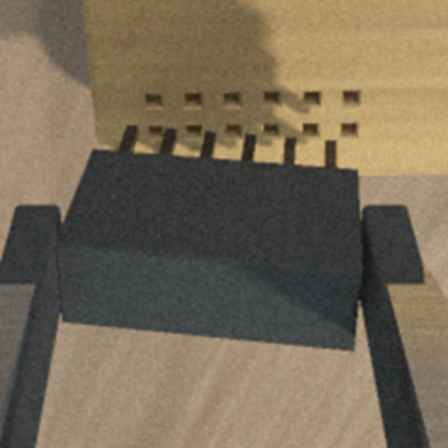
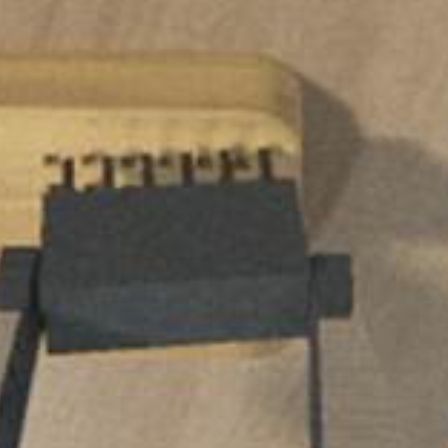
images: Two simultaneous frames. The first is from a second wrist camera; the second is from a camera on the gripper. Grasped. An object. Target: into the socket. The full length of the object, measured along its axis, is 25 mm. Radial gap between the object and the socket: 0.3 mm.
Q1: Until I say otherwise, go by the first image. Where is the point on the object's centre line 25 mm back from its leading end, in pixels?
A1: [205, 298]
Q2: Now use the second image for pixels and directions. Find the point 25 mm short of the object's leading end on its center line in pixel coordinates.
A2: [178, 316]
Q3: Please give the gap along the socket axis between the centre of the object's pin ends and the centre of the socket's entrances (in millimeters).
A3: 3.0 mm
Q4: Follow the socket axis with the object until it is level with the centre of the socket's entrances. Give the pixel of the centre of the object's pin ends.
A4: [168, 156]
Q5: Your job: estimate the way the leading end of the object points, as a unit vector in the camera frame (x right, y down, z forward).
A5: [-0.11, -0.61, 0.78]
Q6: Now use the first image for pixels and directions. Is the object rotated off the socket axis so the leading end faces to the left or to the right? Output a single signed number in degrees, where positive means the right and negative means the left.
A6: 7
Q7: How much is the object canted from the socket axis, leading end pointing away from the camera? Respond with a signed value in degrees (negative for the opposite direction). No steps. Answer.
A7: 3
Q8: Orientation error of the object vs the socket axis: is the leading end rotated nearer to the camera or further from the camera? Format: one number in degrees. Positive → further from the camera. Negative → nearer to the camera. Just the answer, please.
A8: 3
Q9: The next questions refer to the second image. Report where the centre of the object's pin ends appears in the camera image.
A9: [167, 171]
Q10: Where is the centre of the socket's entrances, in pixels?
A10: [148, 177]
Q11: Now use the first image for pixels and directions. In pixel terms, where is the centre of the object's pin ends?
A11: [230, 153]
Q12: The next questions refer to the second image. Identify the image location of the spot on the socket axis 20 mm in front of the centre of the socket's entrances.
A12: [134, 283]
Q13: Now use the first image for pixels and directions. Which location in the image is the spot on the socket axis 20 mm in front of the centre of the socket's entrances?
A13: [259, 225]
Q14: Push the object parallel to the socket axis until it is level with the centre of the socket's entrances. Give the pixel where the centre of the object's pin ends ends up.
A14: [229, 139]
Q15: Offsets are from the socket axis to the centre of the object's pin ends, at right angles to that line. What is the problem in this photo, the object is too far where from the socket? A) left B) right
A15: A
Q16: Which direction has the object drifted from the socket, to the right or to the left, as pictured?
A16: It has drifted to the left.
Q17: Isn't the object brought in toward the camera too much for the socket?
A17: No
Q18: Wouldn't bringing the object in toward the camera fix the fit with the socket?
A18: Yes
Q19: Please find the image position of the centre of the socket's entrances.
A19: [251, 116]
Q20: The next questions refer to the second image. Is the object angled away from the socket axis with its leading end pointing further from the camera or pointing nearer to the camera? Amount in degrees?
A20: nearer, 1 deg
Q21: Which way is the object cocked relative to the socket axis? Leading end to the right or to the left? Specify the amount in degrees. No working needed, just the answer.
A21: left, 7 deg
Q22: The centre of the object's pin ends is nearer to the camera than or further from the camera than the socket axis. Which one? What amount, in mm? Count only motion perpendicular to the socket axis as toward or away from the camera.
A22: nearer, 4.0 mm
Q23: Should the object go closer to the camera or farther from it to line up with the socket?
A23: Farther
